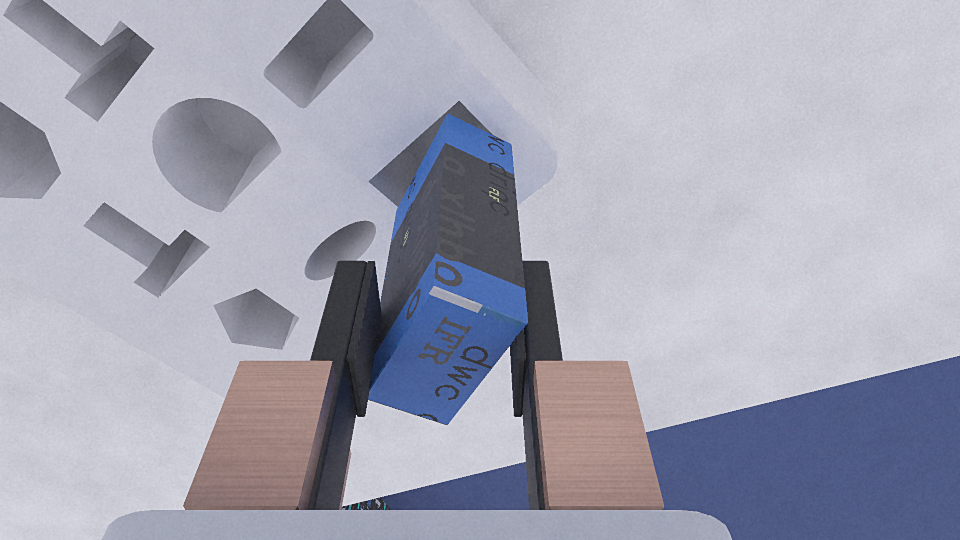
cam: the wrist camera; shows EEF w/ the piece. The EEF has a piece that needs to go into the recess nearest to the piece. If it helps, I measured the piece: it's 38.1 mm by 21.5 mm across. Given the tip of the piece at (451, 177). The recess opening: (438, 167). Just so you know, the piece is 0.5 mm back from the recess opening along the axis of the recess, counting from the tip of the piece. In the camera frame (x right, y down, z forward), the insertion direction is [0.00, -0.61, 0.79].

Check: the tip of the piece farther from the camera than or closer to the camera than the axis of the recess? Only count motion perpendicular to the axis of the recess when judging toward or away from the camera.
Farther

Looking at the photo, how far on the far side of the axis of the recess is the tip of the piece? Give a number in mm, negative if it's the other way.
2.9

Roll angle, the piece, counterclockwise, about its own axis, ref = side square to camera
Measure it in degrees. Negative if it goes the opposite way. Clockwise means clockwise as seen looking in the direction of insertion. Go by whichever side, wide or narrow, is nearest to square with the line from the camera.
-23

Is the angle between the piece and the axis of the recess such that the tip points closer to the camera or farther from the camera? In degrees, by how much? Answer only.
1° closer

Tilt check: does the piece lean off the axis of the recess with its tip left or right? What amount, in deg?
0°

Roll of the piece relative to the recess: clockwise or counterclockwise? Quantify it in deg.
20° counterclockwise

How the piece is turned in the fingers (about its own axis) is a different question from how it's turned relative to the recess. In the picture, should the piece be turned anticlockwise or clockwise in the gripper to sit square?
anticlockwise

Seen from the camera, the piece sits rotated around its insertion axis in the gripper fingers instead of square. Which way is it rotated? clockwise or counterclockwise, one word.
clockwise

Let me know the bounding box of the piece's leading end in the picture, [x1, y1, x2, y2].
[396, 112, 511, 234]

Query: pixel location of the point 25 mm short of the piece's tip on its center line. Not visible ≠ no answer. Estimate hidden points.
(449, 223)

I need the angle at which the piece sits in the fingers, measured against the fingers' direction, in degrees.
0

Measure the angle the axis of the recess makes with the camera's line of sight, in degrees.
29

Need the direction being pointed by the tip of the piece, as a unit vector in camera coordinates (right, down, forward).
[0.00, -0.62, 0.78]

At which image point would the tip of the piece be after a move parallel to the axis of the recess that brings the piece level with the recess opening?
(451, 177)
